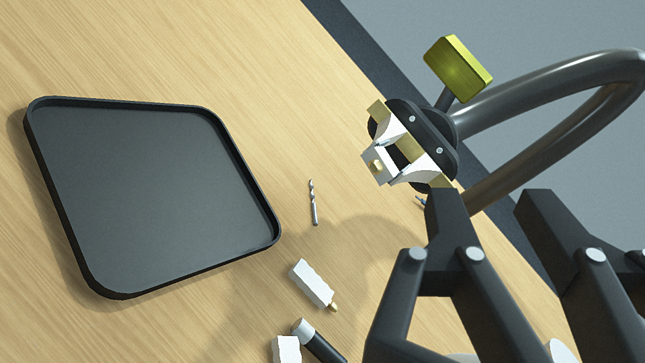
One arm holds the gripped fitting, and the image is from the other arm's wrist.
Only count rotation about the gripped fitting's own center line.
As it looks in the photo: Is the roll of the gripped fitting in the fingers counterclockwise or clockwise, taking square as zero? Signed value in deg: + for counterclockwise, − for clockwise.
-7.4
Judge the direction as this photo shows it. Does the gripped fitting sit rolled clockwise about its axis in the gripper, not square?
Yes
